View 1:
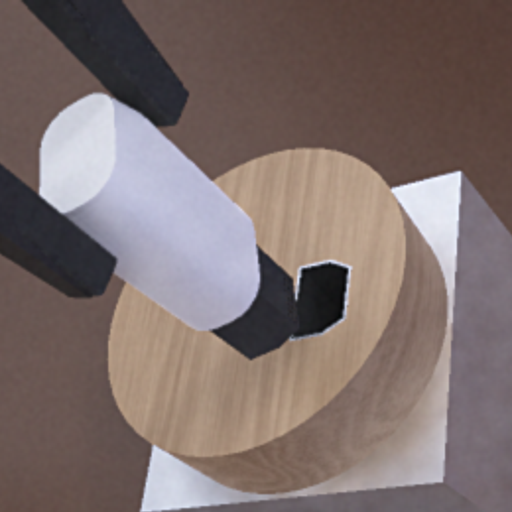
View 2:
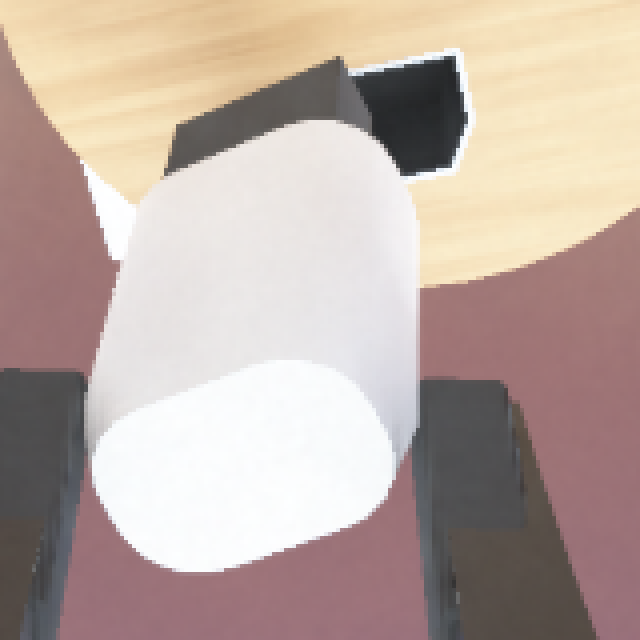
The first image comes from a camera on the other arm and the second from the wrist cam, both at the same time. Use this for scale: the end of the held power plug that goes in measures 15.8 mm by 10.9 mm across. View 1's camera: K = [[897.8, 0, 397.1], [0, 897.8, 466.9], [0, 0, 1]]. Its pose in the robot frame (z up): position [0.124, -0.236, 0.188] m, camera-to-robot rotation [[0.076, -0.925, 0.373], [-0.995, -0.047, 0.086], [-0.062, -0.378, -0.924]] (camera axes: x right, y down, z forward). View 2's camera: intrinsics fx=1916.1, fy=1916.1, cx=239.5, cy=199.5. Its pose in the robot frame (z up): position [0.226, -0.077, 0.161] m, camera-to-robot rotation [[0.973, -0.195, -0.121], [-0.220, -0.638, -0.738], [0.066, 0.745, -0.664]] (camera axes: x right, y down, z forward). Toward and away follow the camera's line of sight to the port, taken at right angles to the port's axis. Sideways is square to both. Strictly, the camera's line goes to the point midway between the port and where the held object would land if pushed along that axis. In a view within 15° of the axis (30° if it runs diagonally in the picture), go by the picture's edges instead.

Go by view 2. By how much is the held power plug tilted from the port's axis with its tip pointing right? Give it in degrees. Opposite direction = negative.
+3
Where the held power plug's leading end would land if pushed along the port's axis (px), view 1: [296, 337]
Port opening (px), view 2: [380, 126]
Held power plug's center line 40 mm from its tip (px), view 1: [121, 190]
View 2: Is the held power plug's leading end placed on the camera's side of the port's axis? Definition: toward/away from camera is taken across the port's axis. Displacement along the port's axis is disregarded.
Yes
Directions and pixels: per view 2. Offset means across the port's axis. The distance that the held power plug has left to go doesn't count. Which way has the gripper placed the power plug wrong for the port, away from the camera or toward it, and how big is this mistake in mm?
Toward the camera, 3.1 mm.
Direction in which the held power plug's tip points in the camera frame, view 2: [0.08, -0.46, 0.88]
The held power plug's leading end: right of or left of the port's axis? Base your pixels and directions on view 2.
Left
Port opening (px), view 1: [321, 298]
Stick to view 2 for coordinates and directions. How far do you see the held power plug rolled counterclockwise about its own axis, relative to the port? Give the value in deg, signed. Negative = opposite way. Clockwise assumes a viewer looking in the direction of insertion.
+13
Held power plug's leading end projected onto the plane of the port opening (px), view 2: [285, 100]
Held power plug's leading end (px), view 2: [285, 141]
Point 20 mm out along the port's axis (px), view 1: [264, 238]
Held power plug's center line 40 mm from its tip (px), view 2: [252, 393]
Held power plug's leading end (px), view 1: [271, 314]
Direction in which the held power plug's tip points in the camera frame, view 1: [0.44, 0.31, 0.84]
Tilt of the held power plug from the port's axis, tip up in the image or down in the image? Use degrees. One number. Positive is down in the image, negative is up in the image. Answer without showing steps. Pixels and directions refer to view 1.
-2
